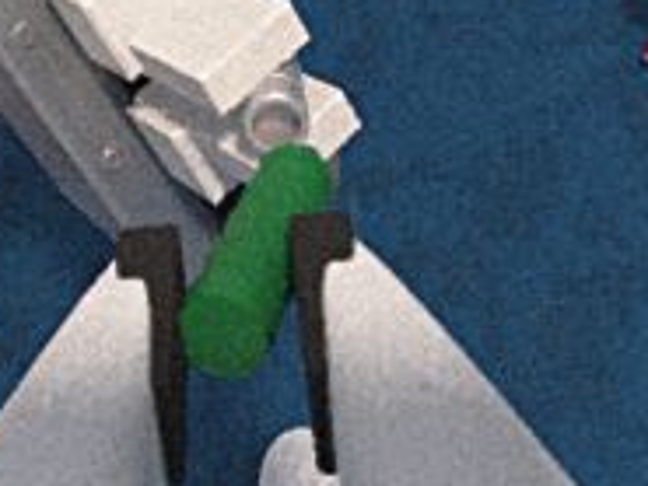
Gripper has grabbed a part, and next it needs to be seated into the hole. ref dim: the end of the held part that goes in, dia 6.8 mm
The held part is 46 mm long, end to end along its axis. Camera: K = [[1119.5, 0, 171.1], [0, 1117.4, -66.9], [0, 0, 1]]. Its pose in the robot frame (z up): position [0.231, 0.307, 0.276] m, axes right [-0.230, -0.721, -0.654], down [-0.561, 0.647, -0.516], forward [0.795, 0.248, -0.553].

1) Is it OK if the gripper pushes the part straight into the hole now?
No. Tilt the part's rear end 15.7 degrees right and 6.4 degrees away from the camera, pivoting on its tip. Shift the part 3.3 mm left and 2.5 mm toward the camera. Then push it straight in.
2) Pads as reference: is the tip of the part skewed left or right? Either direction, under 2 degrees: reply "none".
right
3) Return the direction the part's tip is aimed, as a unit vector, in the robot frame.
[0.80, -0.16, -0.58]
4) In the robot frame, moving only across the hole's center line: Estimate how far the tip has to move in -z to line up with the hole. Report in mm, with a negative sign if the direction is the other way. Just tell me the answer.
-3.7
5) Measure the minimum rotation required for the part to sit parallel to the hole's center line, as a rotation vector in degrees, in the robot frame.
[3, -14, 9]
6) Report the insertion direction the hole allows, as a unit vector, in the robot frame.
[0.93, 0.00, -0.37]
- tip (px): [303, 162]
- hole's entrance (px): [276, 126]
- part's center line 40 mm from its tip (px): [234, 308]
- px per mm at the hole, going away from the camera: 5.6
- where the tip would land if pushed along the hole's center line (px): [299, 137]
